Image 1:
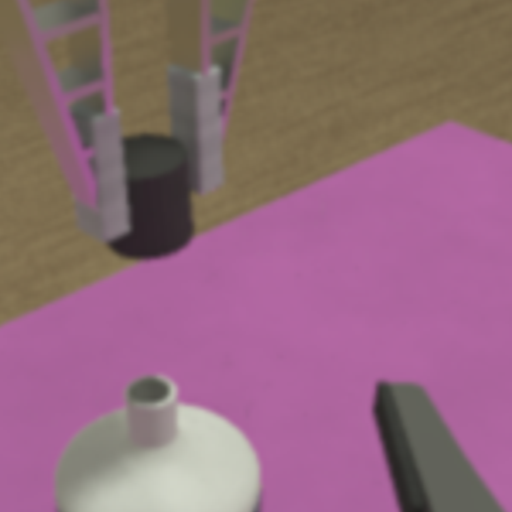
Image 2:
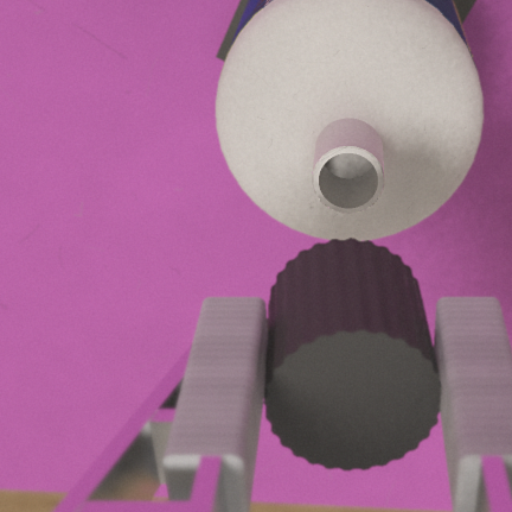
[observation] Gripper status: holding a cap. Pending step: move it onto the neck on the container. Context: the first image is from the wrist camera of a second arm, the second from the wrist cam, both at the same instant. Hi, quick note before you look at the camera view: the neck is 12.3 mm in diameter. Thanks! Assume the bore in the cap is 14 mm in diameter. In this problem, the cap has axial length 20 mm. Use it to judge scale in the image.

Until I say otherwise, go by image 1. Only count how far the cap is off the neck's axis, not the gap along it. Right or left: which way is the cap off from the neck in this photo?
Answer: It's off to the right.
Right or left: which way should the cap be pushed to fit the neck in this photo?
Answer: It should be pushed to the left.
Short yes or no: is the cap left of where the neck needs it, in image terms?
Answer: No
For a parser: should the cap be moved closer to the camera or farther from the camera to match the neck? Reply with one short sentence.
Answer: It should be moved farther from the camera.
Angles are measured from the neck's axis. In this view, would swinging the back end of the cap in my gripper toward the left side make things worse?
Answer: Yes
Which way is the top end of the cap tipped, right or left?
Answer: It's tipped left.
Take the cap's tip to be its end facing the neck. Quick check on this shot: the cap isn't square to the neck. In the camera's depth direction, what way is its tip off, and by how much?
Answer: Away from the camera, 2°
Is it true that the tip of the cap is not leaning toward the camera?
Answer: Yes
